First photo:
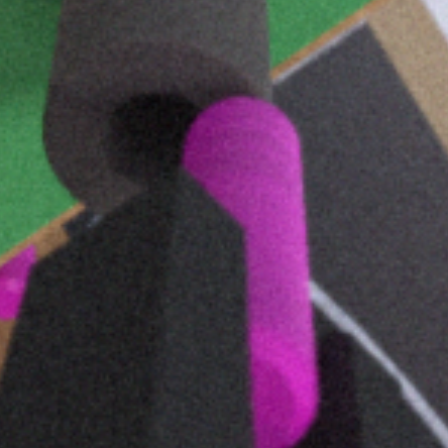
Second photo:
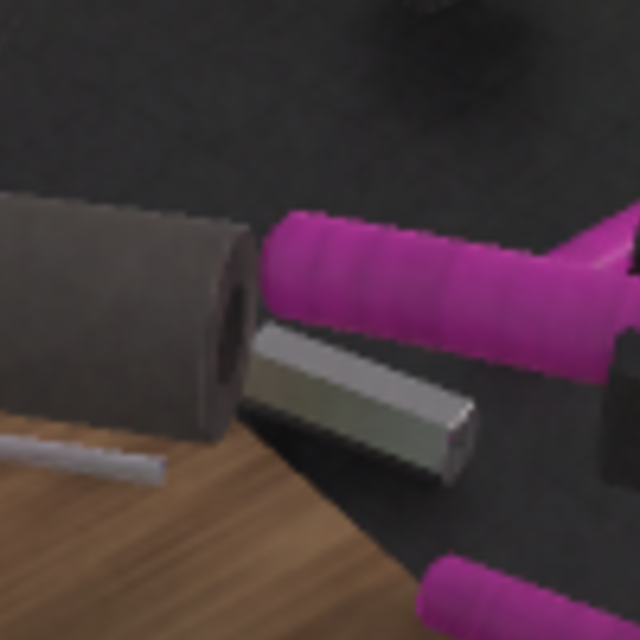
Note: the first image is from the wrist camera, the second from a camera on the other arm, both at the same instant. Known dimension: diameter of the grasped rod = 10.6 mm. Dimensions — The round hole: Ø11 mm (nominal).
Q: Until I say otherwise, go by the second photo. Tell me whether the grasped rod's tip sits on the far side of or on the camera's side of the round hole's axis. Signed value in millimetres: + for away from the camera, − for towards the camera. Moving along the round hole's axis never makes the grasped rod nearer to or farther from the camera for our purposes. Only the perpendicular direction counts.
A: -2
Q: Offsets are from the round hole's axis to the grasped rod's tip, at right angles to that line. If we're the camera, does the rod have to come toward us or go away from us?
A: away from us
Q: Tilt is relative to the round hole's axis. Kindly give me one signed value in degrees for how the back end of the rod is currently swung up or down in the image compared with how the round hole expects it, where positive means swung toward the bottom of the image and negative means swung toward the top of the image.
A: +2°
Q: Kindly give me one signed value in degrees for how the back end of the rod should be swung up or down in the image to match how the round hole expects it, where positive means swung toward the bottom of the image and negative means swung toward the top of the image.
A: -2°
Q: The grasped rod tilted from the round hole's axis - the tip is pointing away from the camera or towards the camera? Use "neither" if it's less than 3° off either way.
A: away
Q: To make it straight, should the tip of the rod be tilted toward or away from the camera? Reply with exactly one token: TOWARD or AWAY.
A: TOWARD
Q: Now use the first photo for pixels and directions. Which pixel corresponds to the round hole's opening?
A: (158, 141)
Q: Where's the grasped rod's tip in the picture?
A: (242, 147)
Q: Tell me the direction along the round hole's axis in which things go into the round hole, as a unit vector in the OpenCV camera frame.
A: [-0.01, -0.69, 0.72]
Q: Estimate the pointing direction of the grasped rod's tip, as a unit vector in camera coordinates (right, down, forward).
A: [0.03, -0.49, 0.87]
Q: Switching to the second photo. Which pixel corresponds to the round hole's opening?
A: (232, 336)
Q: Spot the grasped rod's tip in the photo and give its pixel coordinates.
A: (277, 262)
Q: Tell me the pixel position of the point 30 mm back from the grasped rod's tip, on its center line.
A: (567, 319)
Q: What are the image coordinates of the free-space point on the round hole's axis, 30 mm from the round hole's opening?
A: (531, 385)
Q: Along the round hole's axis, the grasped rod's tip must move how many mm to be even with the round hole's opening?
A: 4 mm
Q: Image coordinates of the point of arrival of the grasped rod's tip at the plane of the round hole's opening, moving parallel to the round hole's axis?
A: (239, 256)
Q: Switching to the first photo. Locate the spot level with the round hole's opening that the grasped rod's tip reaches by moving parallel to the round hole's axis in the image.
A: (241, 124)
